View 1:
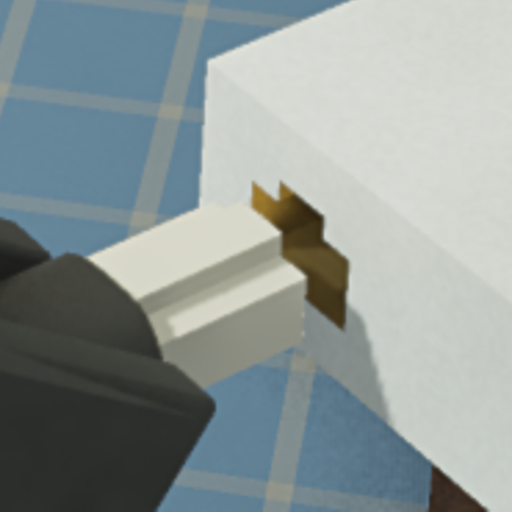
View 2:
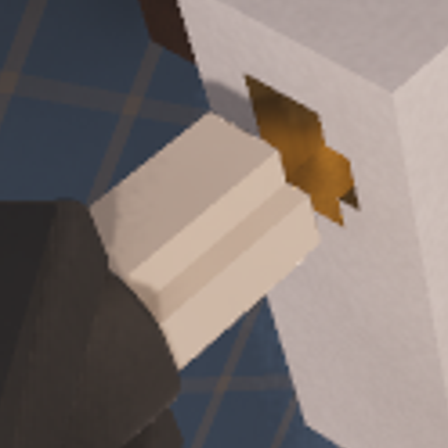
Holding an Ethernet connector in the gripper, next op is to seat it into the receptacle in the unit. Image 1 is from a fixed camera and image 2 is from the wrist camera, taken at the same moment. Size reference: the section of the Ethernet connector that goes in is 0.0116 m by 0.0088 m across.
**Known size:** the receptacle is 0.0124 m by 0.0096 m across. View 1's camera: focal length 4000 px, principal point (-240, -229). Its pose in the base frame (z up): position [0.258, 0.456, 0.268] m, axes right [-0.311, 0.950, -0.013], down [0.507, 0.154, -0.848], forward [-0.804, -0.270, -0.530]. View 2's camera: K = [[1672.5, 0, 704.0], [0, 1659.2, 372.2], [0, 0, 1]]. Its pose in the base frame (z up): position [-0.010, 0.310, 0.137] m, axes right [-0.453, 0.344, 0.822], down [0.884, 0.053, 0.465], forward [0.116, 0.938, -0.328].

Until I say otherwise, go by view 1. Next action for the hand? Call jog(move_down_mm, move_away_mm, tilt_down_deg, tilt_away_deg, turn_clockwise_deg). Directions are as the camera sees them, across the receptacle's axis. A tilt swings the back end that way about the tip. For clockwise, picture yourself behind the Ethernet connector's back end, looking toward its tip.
jog(0.2, 0.2, 0, 0, 0)
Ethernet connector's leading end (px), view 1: (260, 270)
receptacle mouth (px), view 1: (298, 255)
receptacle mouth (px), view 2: (295, 152)
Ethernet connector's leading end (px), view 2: (261, 185)
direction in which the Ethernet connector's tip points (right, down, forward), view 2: [0.57, -0.65, 0.50]
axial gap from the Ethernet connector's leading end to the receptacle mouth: 4 mm
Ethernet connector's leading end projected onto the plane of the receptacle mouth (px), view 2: (298, 154)
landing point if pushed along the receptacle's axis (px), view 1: (298, 253)
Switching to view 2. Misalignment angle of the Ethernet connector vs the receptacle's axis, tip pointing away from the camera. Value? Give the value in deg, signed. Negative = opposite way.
0
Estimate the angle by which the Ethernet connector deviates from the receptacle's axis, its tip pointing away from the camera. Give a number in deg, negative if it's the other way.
0
